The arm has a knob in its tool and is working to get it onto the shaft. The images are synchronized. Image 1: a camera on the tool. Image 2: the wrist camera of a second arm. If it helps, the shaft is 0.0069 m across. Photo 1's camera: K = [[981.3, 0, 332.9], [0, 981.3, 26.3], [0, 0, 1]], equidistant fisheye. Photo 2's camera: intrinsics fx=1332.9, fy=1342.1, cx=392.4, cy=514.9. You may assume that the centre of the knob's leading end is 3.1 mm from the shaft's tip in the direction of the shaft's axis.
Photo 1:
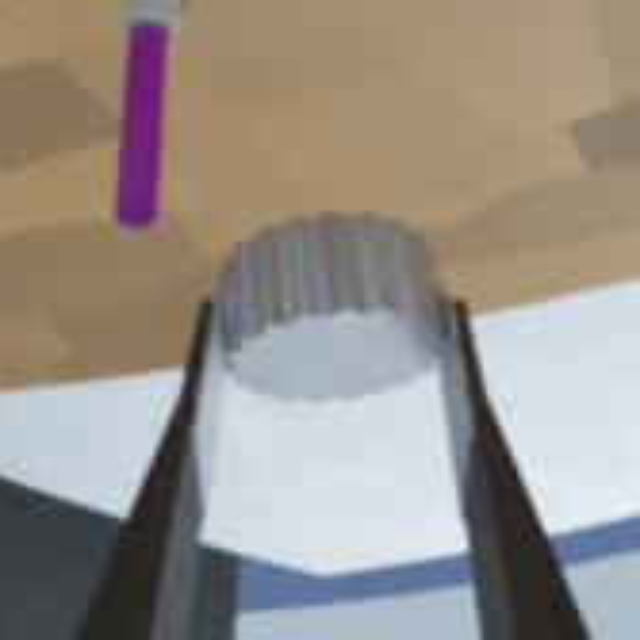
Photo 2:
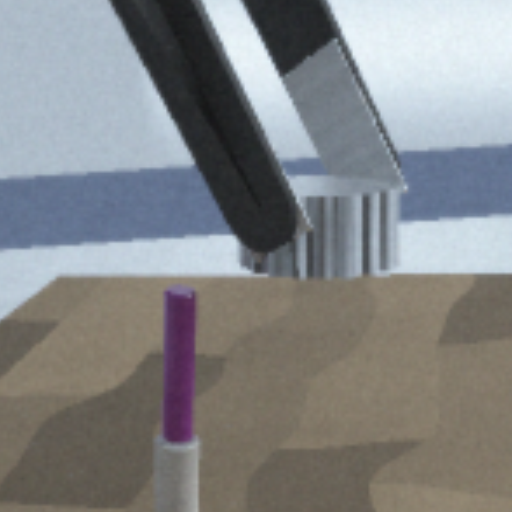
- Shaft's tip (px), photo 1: (136, 220)
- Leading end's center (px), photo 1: (326, 268)
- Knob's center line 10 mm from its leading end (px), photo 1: (333, 322)
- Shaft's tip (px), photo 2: (180, 289)
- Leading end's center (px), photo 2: (319, 263)
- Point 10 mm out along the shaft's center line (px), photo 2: (181, 243)
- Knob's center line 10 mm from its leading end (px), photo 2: (318, 218)
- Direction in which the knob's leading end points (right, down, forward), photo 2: [-0.01, 0.93, 0.36]
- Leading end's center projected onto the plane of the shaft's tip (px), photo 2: (318, 277)
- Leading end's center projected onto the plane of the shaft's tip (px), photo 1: (325, 251)
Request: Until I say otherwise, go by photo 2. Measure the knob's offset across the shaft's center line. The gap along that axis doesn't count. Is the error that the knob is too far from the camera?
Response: Yes
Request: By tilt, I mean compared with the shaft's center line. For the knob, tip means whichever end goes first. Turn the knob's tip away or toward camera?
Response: away
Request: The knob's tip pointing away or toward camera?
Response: toward
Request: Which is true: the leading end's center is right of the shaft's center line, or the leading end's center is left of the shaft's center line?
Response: Right
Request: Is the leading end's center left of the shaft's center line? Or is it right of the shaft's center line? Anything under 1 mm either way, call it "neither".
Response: Right
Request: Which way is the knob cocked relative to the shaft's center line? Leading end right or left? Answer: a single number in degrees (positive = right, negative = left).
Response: 4
